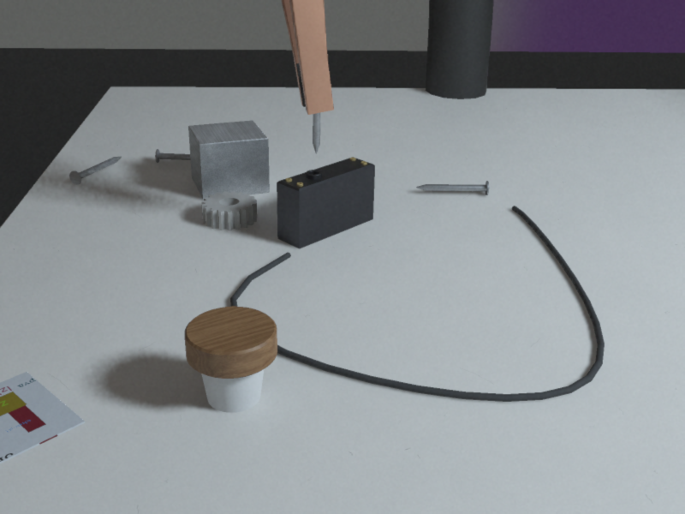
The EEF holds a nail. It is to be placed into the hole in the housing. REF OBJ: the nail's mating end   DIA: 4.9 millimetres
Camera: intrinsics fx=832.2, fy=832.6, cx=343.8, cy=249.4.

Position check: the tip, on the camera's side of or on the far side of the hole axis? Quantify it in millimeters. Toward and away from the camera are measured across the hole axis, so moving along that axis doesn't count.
camera's side, 2 mm

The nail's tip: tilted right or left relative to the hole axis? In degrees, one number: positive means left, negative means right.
1

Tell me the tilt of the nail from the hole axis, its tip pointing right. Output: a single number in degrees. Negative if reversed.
-1

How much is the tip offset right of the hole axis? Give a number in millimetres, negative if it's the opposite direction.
1
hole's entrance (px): x=313, y=172
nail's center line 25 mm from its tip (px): x=316, y=117
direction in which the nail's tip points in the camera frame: [-0.03, 0.83, 0.56]
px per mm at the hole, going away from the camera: 0.5
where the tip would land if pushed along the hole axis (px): x=316, y=173
